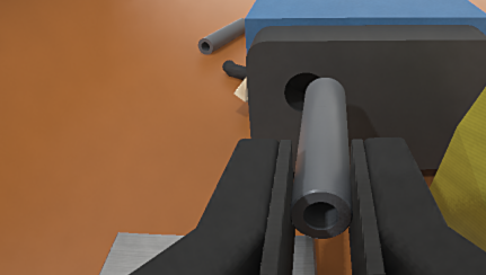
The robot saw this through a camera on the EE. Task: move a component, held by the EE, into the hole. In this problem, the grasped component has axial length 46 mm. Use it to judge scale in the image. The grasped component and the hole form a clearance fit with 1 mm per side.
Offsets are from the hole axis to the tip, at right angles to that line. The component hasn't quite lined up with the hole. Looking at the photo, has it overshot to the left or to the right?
It has overshot to the right.
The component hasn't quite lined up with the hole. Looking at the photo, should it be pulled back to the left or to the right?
It should be pulled back to the left.
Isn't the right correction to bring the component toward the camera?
No
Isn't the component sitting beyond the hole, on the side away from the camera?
No
